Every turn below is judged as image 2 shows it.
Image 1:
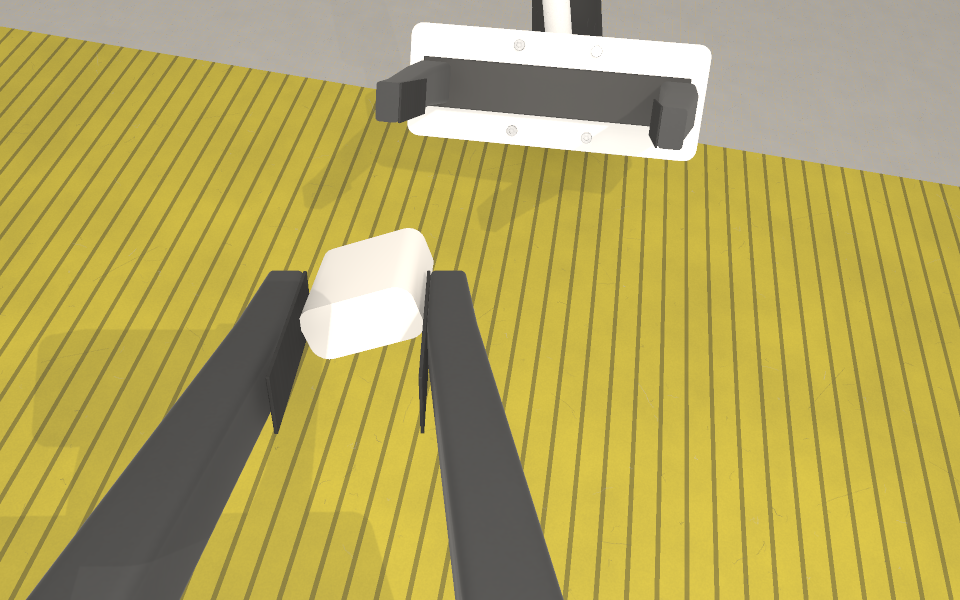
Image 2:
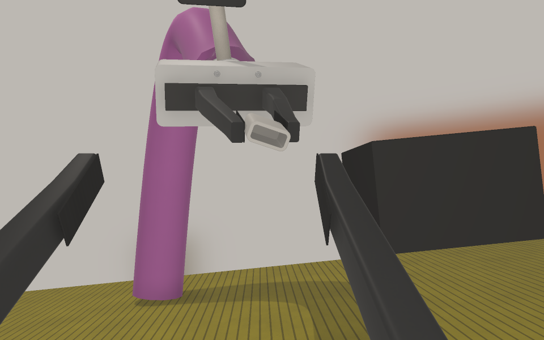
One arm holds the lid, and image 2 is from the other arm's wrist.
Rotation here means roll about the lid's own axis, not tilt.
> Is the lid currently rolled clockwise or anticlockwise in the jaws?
Clockwise
